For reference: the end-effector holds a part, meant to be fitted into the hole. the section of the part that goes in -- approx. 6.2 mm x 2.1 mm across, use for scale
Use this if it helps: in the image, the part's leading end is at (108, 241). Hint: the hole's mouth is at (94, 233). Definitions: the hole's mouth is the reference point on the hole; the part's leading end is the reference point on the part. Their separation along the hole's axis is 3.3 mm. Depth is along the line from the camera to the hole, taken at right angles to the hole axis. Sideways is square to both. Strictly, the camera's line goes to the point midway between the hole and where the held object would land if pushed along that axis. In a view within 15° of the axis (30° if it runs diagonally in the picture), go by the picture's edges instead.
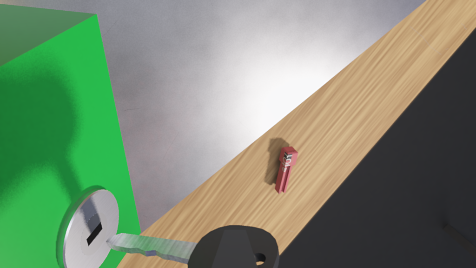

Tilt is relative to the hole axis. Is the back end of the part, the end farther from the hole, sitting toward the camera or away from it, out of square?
Toward the camera
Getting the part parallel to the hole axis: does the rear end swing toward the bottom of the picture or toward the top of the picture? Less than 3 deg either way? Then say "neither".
down
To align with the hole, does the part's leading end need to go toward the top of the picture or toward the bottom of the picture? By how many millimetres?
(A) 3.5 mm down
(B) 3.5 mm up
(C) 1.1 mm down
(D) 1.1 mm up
D
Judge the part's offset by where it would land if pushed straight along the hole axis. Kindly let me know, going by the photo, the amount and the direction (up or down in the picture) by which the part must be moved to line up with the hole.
Up, 1.1 mm
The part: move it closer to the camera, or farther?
Closer
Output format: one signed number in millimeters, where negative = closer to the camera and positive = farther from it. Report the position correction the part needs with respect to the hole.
-3.3
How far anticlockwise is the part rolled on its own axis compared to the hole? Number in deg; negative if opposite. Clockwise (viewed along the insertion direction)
-2
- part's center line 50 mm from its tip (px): (275, 265)
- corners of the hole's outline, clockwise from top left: (100, 221), (102, 228), (88, 246), (86, 239)
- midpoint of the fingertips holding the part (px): (235, 249)
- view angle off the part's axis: 54 deg
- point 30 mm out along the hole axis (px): (191, 259)
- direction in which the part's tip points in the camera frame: [-0.93, -0.03, 0.35]
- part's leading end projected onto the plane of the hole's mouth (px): (98, 239)
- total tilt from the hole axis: 9 deg
